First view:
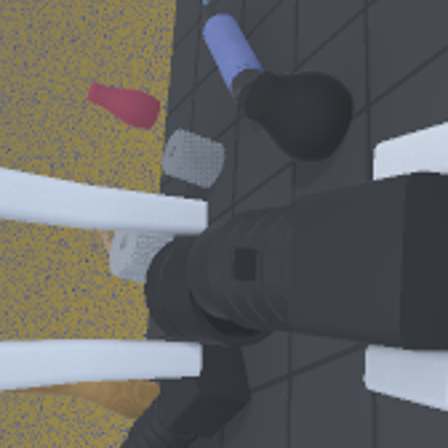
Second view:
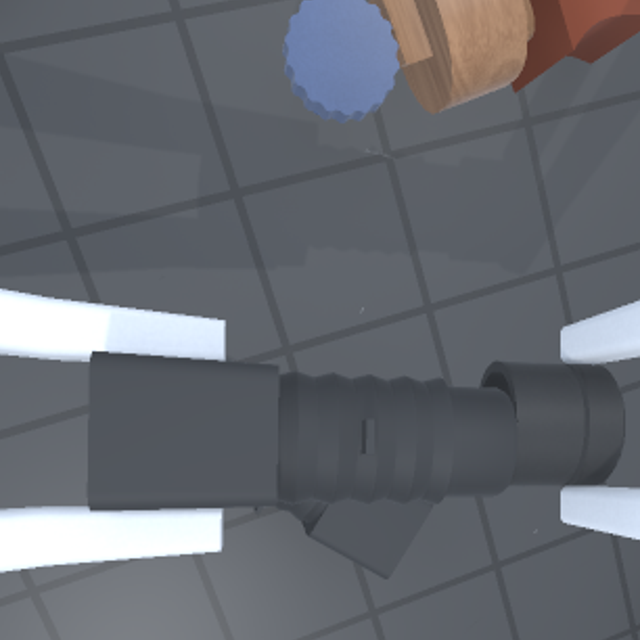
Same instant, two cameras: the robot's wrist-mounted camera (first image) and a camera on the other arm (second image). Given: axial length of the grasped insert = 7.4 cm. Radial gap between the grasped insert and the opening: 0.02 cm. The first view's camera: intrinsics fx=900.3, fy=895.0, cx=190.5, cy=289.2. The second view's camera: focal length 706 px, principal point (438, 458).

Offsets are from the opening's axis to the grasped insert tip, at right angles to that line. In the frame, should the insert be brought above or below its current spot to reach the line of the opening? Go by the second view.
Above
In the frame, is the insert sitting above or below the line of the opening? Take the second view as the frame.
Below
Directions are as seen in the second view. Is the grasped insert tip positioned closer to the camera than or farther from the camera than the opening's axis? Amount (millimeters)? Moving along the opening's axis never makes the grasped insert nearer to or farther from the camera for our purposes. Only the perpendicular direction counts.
3.9 mm closer
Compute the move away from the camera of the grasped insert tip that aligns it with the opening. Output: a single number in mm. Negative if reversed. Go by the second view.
+3.9
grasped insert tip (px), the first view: (228, 269)
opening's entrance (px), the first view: (241, 288)
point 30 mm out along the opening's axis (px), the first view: (321, 287)
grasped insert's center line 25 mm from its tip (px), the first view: (292, 268)
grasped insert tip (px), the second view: (498, 442)
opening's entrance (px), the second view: (494, 424)
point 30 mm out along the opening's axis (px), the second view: (352, 422)
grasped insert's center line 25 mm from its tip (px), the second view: (378, 439)
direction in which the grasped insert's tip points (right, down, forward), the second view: [0.97, 0.02, 0.26]
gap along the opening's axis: 0.3 mm
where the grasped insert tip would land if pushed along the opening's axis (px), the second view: (500, 442)
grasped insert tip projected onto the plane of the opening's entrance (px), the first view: (227, 269)
